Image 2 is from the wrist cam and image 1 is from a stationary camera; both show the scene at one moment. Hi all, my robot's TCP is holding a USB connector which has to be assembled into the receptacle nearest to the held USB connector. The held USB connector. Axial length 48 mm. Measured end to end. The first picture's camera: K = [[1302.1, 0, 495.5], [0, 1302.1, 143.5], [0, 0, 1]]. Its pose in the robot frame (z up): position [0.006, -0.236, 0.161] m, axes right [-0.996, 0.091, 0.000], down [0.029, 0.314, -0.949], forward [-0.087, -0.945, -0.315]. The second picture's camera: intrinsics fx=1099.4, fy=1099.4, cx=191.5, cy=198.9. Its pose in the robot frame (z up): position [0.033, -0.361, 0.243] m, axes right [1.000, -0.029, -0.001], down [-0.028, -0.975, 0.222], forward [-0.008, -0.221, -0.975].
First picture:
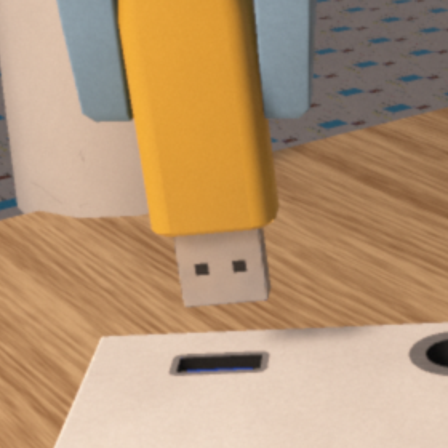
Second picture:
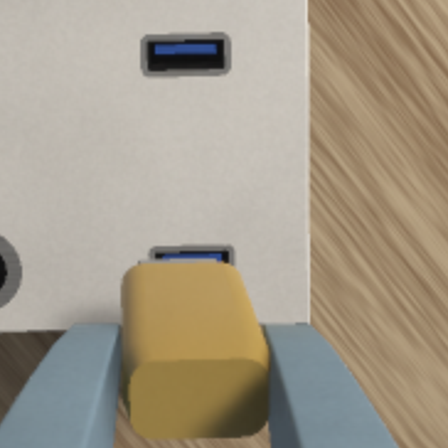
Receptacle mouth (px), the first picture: (219, 363)
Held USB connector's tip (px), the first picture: (228, 297)
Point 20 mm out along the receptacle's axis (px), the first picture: (210, 238)
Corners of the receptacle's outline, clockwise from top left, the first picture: (180, 357), (262, 354), (260, 369), (175, 372)
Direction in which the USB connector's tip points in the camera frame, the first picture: [0.07, 0.95, 0.31]
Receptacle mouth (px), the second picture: (192, 265)
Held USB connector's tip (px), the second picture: (177, 272)
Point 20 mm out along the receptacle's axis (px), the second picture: (191, 303)
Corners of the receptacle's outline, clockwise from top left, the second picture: (154, 252), (229, 250), (229, 277), (155, 280)
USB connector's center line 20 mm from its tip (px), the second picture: (185, 315)
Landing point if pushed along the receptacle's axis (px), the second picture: (178, 252)
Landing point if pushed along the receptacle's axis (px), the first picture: (233, 370)

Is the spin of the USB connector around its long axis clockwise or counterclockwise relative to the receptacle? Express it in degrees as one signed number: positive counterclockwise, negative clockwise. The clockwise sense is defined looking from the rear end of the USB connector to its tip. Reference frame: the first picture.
-1.7

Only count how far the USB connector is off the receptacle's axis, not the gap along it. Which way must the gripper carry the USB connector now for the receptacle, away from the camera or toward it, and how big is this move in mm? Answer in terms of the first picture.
Away from the camera, 2.6 mm.

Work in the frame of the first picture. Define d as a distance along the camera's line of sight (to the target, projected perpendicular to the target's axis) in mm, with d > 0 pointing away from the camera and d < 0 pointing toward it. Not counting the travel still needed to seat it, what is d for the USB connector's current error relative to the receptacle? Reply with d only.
-2.6

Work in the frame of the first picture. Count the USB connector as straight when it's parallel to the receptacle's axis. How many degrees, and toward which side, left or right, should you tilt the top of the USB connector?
3.7 degrees, right

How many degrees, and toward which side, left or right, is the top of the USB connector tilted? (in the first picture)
3.7 degrees, left

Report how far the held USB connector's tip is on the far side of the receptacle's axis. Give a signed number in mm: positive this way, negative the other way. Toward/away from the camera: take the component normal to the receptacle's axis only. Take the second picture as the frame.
-2.2
